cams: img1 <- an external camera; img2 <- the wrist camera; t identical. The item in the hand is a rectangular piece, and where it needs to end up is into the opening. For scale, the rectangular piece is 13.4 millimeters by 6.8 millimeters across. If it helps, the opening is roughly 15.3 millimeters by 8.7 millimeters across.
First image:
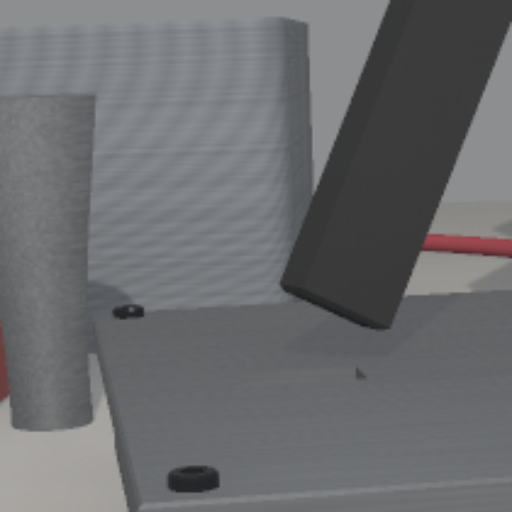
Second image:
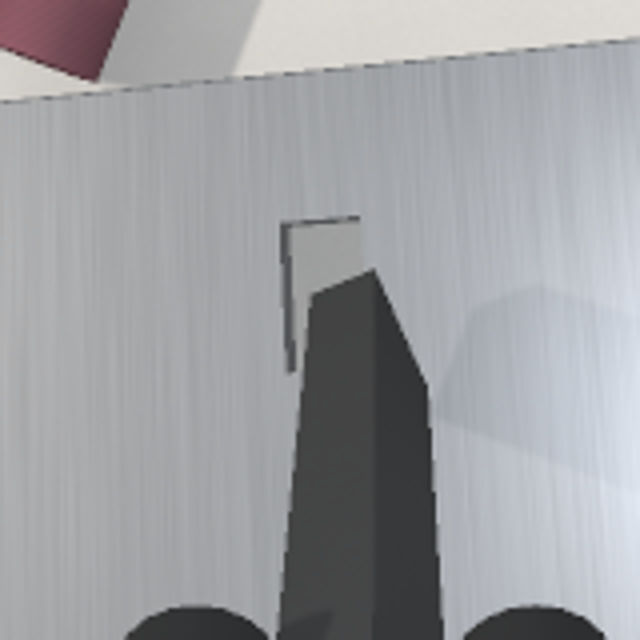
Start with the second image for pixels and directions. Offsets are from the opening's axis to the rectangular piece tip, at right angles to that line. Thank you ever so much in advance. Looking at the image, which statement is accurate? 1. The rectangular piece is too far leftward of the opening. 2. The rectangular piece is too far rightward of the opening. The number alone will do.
2
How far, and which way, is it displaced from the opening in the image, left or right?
6 mm right
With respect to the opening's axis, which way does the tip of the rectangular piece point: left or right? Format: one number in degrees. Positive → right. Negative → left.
-10
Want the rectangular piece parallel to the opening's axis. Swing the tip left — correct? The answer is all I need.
No
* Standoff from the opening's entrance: 7 mm
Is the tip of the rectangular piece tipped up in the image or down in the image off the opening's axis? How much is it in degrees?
Up, 25°
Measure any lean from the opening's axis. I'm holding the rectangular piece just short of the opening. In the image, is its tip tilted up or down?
Up
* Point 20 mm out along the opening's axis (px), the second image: (275, 281)
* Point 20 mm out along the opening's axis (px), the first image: (294, 210)
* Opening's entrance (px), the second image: (323, 294)
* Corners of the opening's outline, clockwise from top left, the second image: (279, 223), (360, 215), (369, 367), (286, 373)
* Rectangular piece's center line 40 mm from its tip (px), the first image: (451, 8)
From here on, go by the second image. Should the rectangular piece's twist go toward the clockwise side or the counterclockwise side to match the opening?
clockwise
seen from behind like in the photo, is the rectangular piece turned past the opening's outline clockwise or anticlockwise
anticlockwise
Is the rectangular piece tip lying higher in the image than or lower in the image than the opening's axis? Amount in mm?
Lower, 5 mm
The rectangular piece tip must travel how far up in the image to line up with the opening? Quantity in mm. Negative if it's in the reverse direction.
5
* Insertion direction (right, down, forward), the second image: [0.16, 0.23, 0.96]
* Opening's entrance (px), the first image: (301, 376)
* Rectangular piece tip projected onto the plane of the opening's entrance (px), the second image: (383, 341)
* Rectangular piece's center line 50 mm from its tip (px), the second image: (366, 616)
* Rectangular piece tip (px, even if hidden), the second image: (369, 338)
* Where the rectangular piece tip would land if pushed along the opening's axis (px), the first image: (334, 365)
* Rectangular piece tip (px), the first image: (332, 311)
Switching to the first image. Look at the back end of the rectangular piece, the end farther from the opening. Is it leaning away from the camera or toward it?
Away
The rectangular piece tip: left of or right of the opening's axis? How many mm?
Right, 4 mm
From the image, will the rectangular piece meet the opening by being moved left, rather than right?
Yes
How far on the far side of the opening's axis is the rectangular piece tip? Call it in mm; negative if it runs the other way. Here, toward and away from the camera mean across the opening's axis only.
7
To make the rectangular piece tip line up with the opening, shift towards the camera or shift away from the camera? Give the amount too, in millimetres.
Towards, 7 mm
